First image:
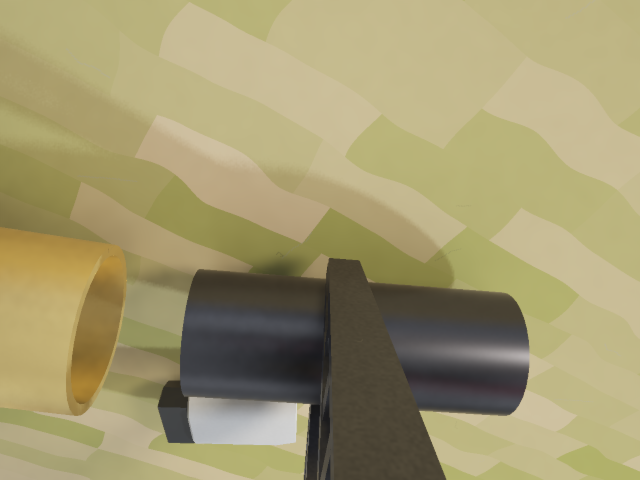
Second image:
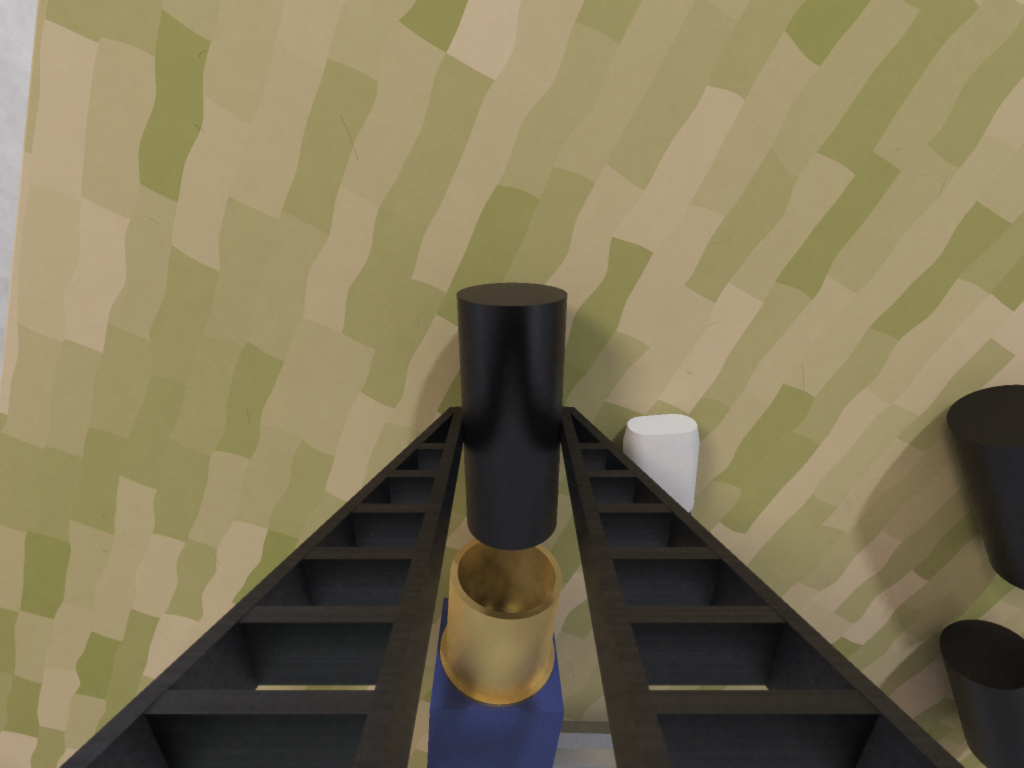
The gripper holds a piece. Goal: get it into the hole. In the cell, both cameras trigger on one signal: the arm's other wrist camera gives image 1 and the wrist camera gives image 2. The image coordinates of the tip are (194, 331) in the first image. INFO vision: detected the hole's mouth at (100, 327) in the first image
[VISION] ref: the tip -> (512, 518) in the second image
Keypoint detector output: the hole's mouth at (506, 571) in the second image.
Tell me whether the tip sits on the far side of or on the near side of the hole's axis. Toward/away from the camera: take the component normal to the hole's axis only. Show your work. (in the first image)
The first image: tip at (194, 331), hole at (100, 327)
The second image: tip at (512, 518), hole at (506, 571)
Let g be the gap along the axis, d the offset away from the first image's camera, and s the offset downward in the first image
s ≈ -1.9 mm
In the first image it looks 19.3 mm out along the axis: 0.97 g + 0.25 d = 19.3
In the second image it looks -0.4 mm across the axis (right is positive): 0.7 d + 0.72 s = -0.4
Solving: g = 19.5 mm, d = 1.4 mm
Answer: Far side
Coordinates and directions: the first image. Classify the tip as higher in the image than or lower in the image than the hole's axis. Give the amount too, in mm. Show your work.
Tip at (194, 331), hole at (100, 327)
Gap along the axis ≈ 19.6 mm
Pushed straight in, it lands at (104, 319)
Its miss has a component of 9.1 px toward the top of the picture
Scale that way ≈ 4.69 px/mm
Offset = 9.1 / 4.69 = 1.9 mm
Answer: Higher, 1.9 mm
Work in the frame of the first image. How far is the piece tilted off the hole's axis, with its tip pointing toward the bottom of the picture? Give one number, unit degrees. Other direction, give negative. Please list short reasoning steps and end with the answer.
Tip at (194, 331)
50 mm back along its center line: (412, 346)
If it were straight, that would be at (406, 360)
The difference has a component of 14.4 px toward the top of the picture
At about 4.35 px/mm, that's 14.4 / 4.35 = 3.3 mm
Its rear end leans asin(3.3 / 50) = 4° that way, so its tip points toward the bottom of the picture
Answer: 4
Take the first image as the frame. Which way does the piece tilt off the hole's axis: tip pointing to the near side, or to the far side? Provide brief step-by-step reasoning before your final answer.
Tip at (194, 331)
50 mm back along its center line: (412, 346)
If it were straight, that would be at (406, 360)
The difference has a component of 4.9 px to the near side
At about 1.4 px/mm, that's 4.9 / 1.4 = 3.5 mm
Its rear end leans asin(3.5 / 50) = 4° that way, so its tip points to the far side
Answer: Far side
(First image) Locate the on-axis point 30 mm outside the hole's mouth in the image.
(238, 346)
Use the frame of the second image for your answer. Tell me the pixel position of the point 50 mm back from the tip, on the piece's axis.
(512, 369)
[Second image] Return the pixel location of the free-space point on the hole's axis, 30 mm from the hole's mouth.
(516, 495)
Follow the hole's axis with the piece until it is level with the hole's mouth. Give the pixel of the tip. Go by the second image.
(506, 566)
